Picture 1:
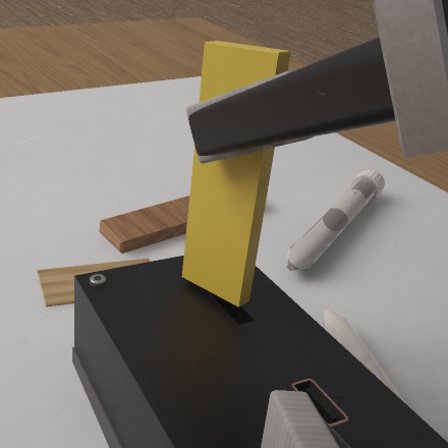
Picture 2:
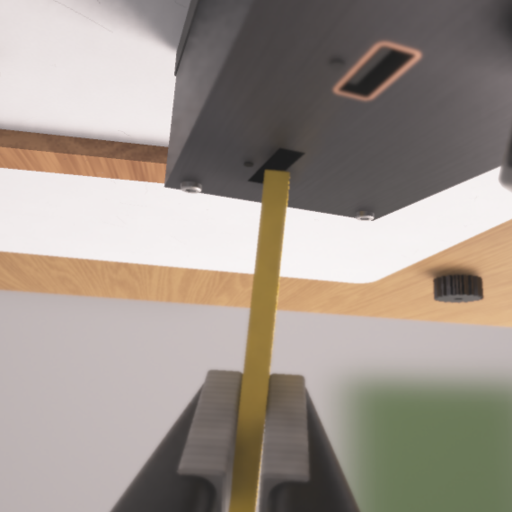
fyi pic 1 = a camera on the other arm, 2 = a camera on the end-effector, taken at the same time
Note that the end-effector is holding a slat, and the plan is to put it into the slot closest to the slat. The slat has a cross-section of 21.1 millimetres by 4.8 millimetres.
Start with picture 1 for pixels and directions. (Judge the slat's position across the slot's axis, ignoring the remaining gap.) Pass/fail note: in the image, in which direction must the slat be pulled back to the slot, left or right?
Right

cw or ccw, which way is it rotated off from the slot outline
ccw

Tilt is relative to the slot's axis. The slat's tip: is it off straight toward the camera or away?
Toward, by 4°.

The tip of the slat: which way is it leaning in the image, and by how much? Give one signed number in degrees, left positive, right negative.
-2°

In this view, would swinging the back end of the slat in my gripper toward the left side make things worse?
Yes

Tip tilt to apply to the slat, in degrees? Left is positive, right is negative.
+2°

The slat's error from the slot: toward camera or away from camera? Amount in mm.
Away from camera, 1.5 mm.
